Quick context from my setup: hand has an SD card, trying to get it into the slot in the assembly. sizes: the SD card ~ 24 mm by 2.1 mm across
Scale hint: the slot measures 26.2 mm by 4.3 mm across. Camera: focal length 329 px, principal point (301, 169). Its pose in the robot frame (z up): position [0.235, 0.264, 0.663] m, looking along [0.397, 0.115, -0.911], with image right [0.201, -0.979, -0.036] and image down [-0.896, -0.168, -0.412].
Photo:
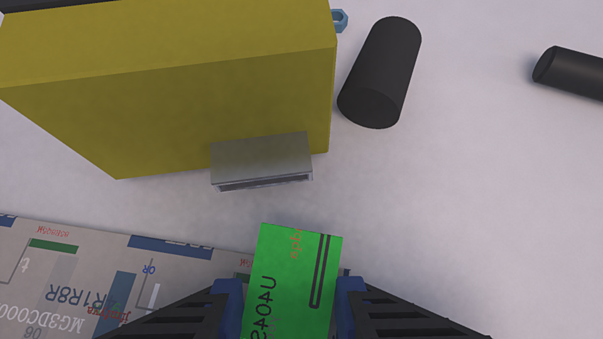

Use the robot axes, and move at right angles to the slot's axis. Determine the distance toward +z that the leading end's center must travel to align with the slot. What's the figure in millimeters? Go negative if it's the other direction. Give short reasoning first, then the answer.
Move to the right ≈ -9.6 mm, along [0.32, -0.95, -0.05]
Move away from the viewer ≈ -3.8 mm, along [-0.02, 0.05, -1.00]
z: -9.6 × -0.05 + -3.8 × -1.0 = 4.3 mm
Final answer: 4.3
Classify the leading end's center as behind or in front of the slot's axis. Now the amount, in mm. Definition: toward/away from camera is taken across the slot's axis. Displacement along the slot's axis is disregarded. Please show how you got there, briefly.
Leading end at (302, 229), slot at (263, 183)
Gap along the axis ≈ 14.2 mm
Pushed straight in, it lands at (296, 184)
Its miss has a component of 4.9 px away from the viewer
Scale that way ≈ 1.26 px/mm
Offset = 4.9 / 1.26 = 3.9 mm
Final answer: Behind, 3.9 mm
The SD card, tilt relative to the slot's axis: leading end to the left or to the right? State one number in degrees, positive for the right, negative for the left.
17
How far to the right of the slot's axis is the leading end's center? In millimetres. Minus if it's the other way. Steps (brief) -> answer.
Leading end at (302, 229), slot at (263, 183)
Gap along the axis ≈ 14.2 mm
Pushed straight in, it lands at (296, 184)
Its miss has a component of 32.1 px to the right
Scale that way ≈ 3.32 px/mm
Offset = 32.1 / 3.32 = 9.7 mm
Final answer: 9.7
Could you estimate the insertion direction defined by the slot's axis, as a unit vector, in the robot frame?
[0.95, 0.32, 0.00]
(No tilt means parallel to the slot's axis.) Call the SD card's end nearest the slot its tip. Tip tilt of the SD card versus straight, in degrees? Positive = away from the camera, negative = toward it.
-17°
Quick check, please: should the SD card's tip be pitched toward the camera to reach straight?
No
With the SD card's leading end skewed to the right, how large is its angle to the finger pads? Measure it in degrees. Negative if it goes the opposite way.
11
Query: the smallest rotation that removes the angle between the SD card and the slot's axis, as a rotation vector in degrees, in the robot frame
[-5, 15, 18]
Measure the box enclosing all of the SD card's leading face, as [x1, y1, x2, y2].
[261, 222, 343, 237]
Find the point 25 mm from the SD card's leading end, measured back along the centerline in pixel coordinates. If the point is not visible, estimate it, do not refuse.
(286, 319)
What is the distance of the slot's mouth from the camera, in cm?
9.8 cm
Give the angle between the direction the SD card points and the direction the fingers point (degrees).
67°
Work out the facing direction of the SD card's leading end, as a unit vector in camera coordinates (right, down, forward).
[0.18, -0.97, 0.14]
